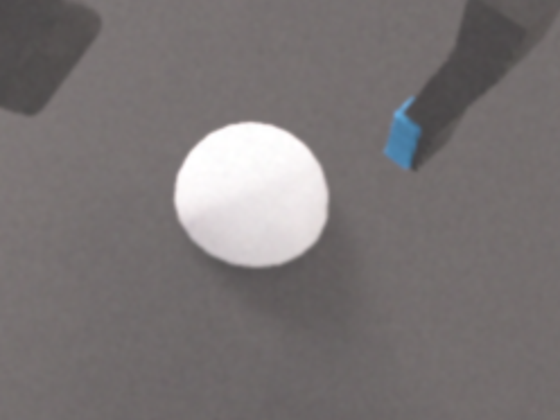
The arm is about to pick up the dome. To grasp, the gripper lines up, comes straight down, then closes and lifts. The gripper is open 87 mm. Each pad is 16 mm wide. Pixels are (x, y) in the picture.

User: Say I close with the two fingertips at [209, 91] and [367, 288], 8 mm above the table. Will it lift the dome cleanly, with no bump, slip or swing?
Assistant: Yes
